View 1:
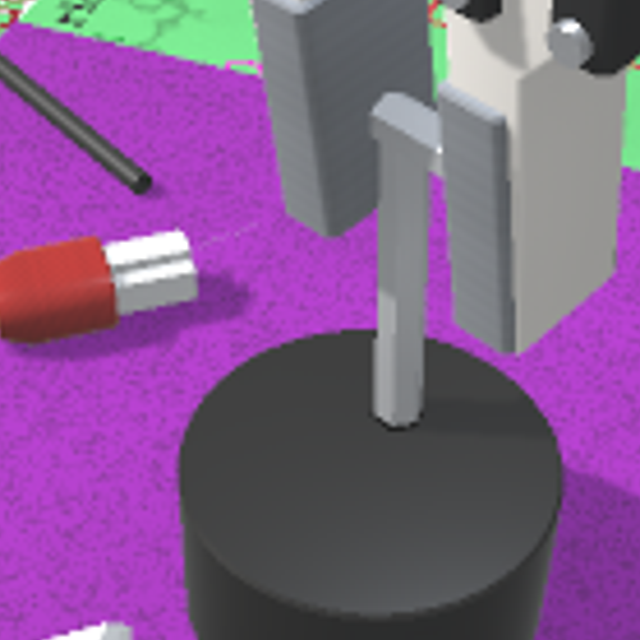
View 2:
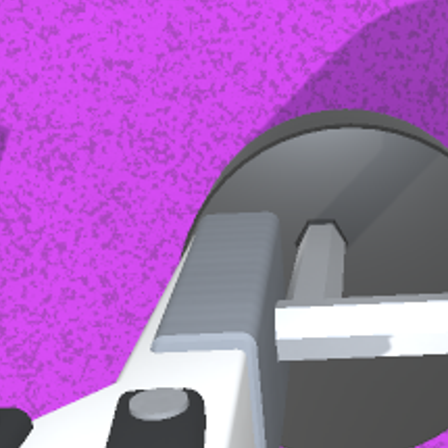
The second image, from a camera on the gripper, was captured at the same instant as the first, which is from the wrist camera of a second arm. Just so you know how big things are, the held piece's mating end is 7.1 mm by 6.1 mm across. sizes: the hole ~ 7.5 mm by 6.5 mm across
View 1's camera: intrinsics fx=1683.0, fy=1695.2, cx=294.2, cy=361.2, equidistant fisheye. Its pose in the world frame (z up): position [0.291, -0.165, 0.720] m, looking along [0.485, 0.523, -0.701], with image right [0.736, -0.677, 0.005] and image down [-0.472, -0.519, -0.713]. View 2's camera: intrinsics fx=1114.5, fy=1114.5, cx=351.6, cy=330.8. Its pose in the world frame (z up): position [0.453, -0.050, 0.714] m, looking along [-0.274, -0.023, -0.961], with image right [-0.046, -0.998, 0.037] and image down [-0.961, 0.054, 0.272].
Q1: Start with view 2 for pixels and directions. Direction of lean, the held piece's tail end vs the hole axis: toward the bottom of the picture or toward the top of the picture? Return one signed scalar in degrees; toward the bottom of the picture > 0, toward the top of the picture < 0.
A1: 0
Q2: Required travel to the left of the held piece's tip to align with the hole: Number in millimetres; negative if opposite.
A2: 0.1
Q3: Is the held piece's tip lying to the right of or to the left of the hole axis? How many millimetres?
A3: 0.1 mm right
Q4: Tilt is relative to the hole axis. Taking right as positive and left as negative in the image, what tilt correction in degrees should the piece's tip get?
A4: -2°
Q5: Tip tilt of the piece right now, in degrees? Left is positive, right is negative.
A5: -2°
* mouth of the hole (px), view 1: (397, 412)
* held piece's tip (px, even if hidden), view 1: (398, 411)
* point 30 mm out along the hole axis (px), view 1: (408, 257)
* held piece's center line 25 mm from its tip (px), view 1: (402, 279)
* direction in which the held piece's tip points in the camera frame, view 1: [0.02, 0.74, 0.68]
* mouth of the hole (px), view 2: (321, 243)
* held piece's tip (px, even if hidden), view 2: (322, 243)
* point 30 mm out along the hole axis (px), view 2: (324, 288)
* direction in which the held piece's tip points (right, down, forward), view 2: [0.00, -0.27, 0.96]
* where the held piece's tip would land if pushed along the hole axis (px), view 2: (322, 243)
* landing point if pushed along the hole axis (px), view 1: (398, 413)
